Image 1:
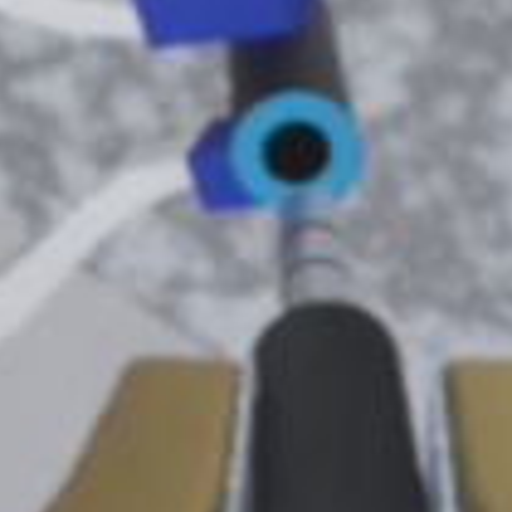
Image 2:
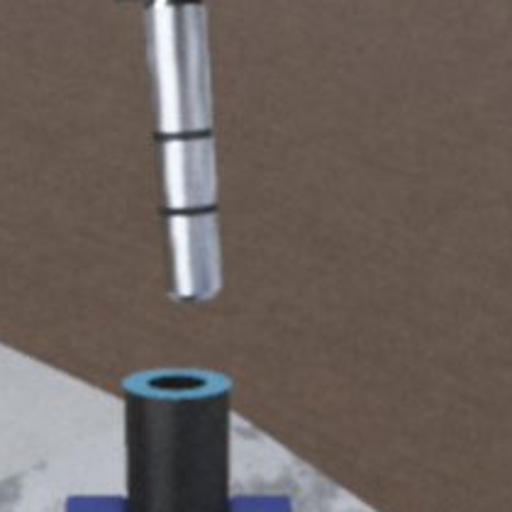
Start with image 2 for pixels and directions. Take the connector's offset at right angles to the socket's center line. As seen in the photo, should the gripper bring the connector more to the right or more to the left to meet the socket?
It should bring it more to the left.

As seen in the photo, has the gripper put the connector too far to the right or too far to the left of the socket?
It has put it too far to the right.

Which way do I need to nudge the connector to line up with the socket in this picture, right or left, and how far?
Left, 1.9 mm

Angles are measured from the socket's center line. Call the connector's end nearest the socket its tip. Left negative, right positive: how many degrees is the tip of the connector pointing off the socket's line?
4°

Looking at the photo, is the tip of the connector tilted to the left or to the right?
To the right.
